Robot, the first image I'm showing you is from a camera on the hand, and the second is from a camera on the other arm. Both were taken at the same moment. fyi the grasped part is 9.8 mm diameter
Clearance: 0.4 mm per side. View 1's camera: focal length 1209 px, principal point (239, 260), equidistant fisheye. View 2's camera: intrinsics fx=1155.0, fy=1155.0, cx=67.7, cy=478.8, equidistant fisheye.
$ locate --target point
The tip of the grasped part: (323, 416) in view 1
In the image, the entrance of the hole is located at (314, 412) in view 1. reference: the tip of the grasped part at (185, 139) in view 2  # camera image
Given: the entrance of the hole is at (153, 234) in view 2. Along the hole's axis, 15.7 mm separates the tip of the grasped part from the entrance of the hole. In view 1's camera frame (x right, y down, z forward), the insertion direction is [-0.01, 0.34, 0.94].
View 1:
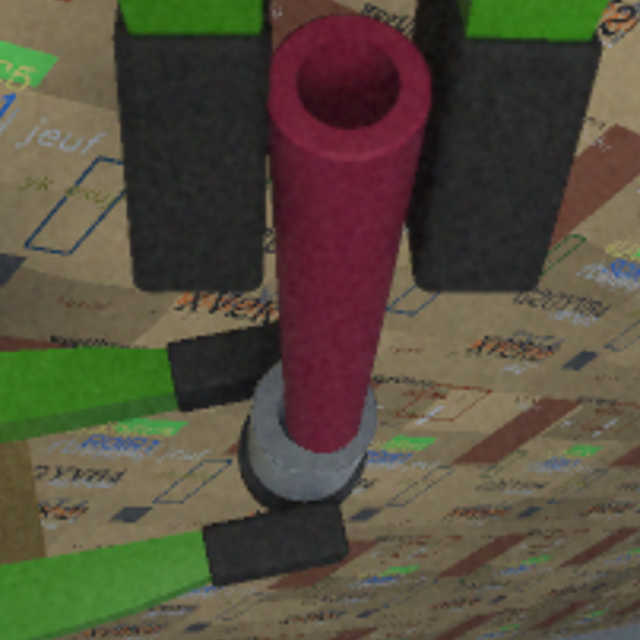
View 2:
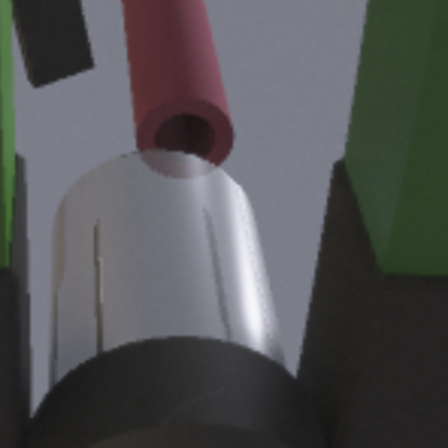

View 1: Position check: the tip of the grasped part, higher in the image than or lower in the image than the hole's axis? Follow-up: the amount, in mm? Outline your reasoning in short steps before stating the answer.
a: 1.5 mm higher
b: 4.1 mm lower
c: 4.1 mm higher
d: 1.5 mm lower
Tip at (323, 416), hole at (314, 412)
Gap along the axis ≈ 15.7 mm
Pushed straight in, it lands at (314, 440)
Its miss has a component of 28.3 px down in the image
Scale that way ≈ 6.9 px/mm
Offset = 28.3 / 6.9 = 4.1 mm
Final answer: b

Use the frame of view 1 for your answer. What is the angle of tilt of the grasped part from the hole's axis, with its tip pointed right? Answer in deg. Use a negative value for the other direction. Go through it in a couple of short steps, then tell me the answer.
Tip at (323, 416)
50 mm back along its center line: (332, 295)
If it were straight, that would be at (366, 292)
The difference has a component of 33.2 px left
At about 11.18 px/mm, that's 33.2 / 11.18 = 3.0 mm
Its rear end leans asin(3.0 / 50) = 3° that way, so its tip points right
Final answer: 3

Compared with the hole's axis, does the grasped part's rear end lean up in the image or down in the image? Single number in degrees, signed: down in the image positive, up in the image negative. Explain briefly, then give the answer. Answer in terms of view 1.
Tip at (323, 416)
50 mm back along its center line: (332, 295)
If it were straight, that would be at (366, 292)
The difference has a component of 2.1 px down in the image
At about 10.68 px/mm, that's 2.1 / 10.68 = 0.2 mm
Its rear end leans asin(0.2 / 50) = 0° that way
Final answer: 0
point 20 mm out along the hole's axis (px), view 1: (325, 376)
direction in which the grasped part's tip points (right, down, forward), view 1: [0.05, 0.34, 0.94]
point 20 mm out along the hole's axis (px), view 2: (142, 125)
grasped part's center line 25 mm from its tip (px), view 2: (166, 23)
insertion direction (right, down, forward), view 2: [0.00, 0.73, -0.68]
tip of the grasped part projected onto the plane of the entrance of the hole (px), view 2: (199, 227)

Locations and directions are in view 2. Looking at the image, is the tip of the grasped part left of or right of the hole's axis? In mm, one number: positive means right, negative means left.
4.1

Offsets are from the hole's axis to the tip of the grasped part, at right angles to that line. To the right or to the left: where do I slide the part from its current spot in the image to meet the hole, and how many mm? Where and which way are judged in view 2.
To the left, 4.1 mm
